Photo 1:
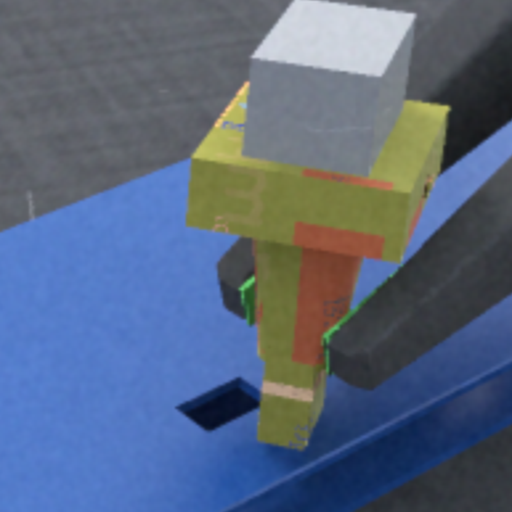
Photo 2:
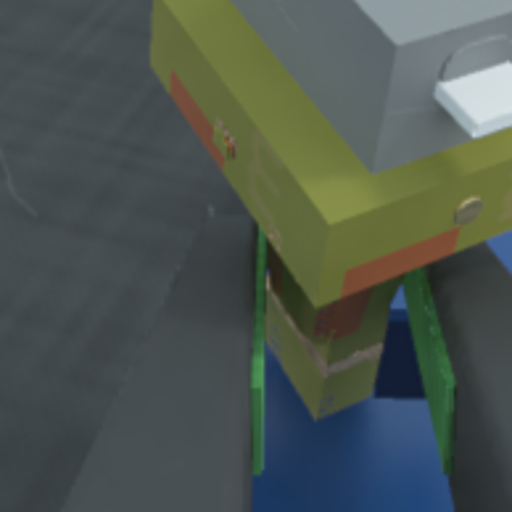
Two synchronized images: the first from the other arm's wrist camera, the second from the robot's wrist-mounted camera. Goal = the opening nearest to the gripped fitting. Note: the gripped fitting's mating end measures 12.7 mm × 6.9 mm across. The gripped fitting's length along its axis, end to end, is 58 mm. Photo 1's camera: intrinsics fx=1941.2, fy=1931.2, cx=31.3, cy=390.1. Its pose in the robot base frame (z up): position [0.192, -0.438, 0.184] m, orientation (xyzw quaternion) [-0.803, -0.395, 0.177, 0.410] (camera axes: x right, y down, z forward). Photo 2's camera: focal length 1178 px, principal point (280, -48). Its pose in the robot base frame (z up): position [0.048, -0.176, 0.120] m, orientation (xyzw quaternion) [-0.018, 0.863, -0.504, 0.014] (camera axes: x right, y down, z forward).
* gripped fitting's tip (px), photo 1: (289, 425)
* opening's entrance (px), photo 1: (224, 403)
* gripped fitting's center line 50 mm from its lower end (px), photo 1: (329, 95)
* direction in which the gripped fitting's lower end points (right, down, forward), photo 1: [-0.04, 0.87, 0.49]
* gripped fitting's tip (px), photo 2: (313, 365)
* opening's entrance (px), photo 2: (404, 352)
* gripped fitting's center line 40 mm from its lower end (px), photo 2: (361, 94)
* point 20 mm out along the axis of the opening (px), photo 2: (412, 218)
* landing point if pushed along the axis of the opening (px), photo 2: (313, 371)
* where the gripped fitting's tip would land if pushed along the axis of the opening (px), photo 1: (289, 431)
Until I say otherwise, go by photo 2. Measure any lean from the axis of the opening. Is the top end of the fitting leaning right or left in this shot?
Right.
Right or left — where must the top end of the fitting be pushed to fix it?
It must be pushed to the left.
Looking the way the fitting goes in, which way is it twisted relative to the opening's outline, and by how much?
Counterclockwise, 32°
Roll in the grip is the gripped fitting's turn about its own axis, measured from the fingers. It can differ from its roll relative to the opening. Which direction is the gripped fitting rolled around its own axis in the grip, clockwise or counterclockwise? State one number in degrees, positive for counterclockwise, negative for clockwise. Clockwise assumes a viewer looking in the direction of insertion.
29
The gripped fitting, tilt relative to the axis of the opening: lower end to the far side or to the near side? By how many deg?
far side, 4°
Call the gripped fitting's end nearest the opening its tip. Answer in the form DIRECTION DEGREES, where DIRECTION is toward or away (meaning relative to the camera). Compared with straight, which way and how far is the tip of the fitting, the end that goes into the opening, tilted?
away 4
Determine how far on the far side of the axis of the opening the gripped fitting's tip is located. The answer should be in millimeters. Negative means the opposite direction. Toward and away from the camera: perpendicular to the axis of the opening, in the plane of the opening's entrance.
-4
